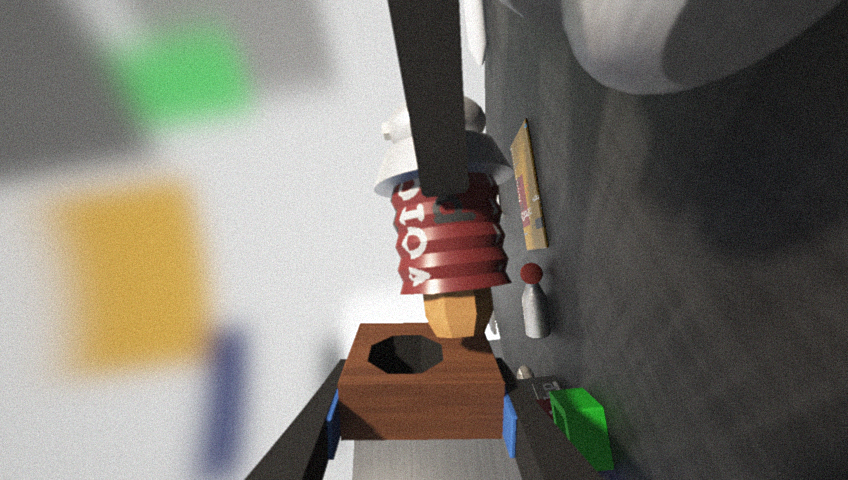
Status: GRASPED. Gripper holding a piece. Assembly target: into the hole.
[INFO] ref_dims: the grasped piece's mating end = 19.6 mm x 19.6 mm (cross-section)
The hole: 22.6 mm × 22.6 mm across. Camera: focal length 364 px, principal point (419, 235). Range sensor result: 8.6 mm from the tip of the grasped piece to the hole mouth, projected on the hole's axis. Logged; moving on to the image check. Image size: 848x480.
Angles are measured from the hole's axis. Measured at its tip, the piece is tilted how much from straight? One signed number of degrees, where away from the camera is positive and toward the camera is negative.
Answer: -17°
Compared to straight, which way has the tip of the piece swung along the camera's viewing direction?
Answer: Toward the camera
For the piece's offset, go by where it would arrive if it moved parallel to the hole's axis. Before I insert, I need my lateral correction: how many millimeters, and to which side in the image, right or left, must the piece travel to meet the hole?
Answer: 16.3 mm, left
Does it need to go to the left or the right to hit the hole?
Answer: left
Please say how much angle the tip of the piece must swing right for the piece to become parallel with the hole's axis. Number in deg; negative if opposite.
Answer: -6
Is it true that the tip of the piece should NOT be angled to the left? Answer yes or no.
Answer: no
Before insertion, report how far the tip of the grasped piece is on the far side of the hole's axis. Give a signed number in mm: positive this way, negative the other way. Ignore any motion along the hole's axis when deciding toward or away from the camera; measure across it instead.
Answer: -3.6
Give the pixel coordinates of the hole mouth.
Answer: (405, 352)
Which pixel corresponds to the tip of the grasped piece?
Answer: (460, 332)
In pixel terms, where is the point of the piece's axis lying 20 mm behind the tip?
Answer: (452, 264)
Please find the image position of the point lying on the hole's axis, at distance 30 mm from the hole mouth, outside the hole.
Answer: (404, 258)
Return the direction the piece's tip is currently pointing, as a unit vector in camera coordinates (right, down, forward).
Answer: [0.11, 0.99, -0.10]
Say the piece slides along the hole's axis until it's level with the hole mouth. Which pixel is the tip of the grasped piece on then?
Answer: (460, 359)
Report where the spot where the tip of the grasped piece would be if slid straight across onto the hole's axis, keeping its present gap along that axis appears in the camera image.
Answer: (405, 326)
